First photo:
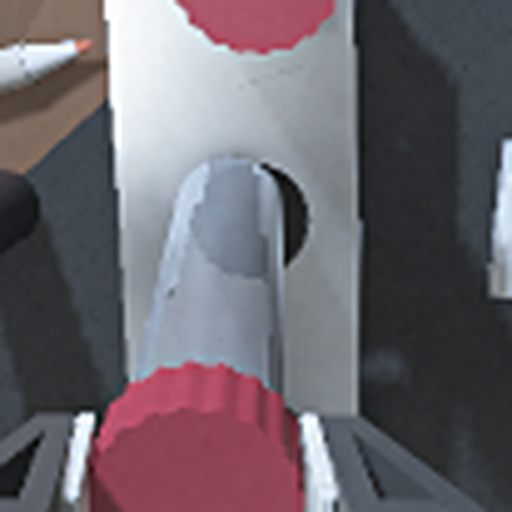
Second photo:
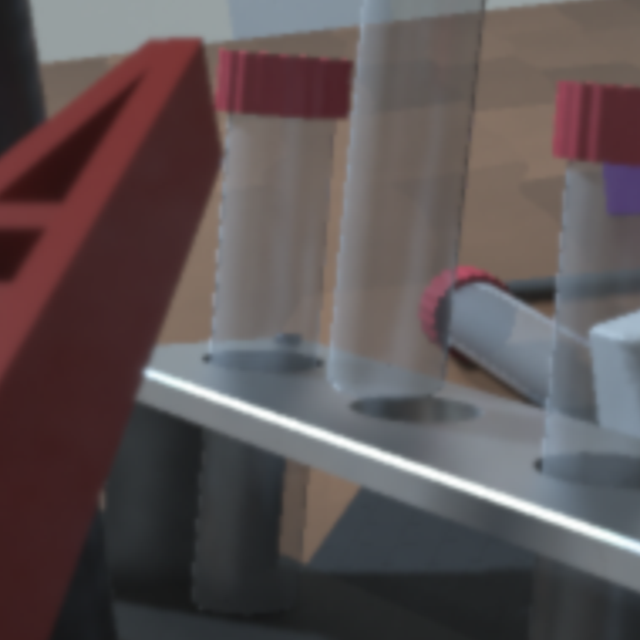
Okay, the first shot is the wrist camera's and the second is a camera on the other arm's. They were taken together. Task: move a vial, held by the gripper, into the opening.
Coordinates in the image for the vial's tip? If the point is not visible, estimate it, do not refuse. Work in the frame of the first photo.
(230, 206)
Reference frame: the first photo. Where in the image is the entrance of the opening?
(250, 221)
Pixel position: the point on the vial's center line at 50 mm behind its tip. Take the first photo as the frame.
(217, 316)
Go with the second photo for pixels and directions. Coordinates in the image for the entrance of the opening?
(416, 408)
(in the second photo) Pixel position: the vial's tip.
(385, 384)
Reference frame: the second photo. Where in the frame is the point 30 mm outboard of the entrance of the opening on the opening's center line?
(431, 225)
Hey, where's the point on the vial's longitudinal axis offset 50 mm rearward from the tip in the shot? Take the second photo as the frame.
(416, 81)
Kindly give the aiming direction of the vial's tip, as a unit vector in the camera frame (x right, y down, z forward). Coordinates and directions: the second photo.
[-0.13, 0.98, 0.17]
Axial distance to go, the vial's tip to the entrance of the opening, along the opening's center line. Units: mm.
3.6 mm
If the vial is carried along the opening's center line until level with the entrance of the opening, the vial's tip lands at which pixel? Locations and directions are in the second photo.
(384, 406)
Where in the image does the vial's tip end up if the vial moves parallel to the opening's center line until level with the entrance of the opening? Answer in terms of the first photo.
(229, 202)
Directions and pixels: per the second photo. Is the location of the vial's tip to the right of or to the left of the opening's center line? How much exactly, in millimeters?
left, 5.2 mm
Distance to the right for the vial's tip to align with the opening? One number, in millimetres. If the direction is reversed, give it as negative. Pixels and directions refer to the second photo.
5.2
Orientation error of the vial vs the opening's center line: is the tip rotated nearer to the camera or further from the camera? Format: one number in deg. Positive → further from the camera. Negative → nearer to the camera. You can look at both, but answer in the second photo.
8
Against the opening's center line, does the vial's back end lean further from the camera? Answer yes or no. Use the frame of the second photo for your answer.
no
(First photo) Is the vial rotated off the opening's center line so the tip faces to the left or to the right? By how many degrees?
right, 4 deg
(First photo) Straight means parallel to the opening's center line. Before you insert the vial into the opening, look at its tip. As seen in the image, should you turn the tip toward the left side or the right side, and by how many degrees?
The left side, 4 degrees
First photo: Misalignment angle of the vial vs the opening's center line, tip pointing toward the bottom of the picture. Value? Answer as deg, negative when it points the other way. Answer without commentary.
-8
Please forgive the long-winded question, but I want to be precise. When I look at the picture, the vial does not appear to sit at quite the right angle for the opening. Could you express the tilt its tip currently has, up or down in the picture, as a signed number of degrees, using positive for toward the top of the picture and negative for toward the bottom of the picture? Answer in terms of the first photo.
+8°
